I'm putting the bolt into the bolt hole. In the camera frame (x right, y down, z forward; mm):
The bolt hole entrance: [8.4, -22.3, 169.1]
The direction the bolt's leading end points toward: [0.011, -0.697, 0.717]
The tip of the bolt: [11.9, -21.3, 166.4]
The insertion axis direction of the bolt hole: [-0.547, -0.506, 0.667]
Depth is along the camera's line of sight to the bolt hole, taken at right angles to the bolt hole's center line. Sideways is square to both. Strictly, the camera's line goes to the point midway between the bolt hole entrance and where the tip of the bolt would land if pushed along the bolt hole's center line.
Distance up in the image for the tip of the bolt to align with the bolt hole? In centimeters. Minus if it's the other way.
-0.2
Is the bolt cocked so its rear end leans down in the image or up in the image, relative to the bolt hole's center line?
Down
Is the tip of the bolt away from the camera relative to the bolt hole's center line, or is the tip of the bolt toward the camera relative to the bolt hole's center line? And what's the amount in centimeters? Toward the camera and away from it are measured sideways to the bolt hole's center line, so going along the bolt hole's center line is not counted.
0.0 cm
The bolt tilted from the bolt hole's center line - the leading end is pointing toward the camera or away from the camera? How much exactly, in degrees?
Away, 21.0°
